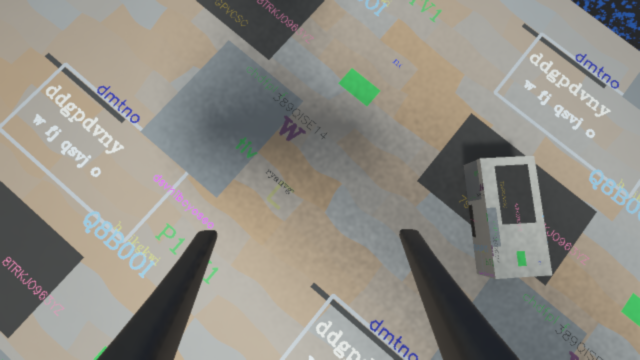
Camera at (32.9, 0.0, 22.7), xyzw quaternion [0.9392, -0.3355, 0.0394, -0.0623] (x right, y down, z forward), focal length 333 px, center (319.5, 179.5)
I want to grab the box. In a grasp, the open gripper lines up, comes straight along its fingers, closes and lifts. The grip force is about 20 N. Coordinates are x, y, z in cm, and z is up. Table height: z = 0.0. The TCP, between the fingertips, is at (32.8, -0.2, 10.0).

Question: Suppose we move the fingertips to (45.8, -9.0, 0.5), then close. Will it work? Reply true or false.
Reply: false

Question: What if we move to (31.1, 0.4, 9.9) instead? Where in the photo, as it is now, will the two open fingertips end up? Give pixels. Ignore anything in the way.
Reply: (172, 249) and (356, 247)

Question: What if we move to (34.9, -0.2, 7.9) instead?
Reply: (268, 202) and (421, 202)

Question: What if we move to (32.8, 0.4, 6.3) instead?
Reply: (230, 222) and (371, 222)
